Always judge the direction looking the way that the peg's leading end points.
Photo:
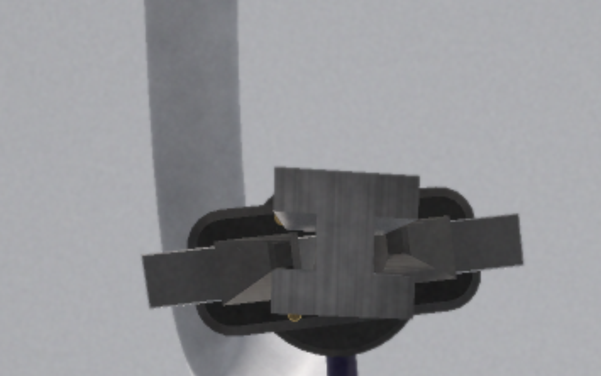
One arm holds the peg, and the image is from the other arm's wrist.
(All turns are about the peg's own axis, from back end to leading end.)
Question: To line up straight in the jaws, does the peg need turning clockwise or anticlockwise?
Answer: clockwise

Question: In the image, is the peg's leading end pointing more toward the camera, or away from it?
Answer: toward

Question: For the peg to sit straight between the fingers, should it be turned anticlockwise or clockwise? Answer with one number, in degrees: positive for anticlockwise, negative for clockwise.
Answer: -9
